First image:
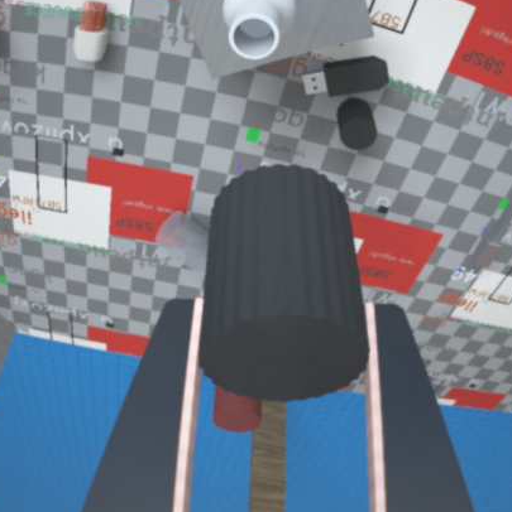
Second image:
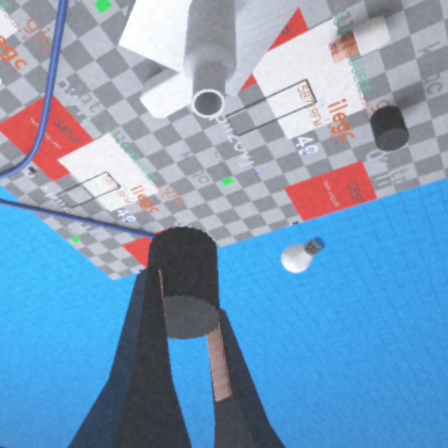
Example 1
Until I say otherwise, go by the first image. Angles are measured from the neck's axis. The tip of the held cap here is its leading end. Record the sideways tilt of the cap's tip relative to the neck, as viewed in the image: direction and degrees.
Left, 3°
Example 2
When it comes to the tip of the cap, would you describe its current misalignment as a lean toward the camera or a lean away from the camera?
Toward
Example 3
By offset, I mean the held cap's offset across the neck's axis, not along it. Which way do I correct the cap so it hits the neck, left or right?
left
